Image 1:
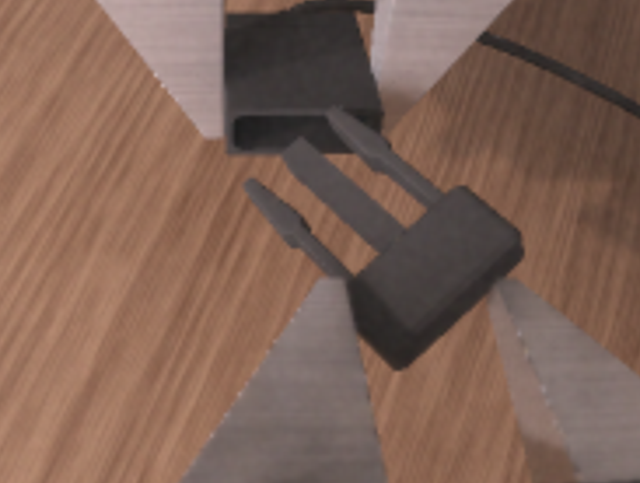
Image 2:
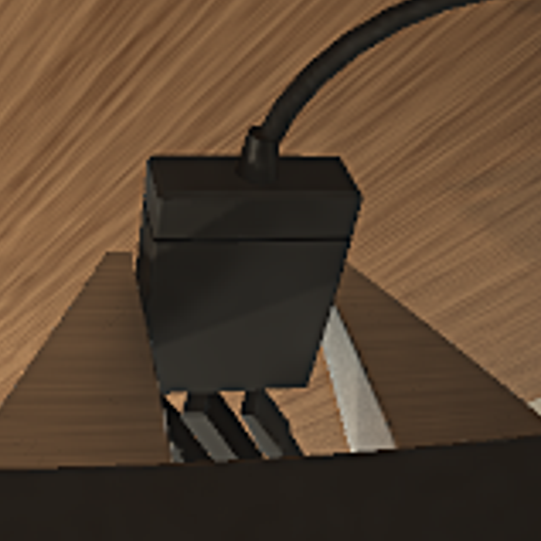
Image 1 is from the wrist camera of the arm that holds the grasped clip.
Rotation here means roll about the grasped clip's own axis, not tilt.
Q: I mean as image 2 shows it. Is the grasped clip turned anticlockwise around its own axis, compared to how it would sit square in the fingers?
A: No

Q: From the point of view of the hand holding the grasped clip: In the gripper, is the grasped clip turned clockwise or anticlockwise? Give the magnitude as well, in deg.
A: Anticlockwise, 27°

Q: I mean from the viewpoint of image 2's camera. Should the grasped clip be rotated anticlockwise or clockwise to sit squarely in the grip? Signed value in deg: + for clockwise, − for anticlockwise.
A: -27

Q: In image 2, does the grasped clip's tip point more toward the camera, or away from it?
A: Toward
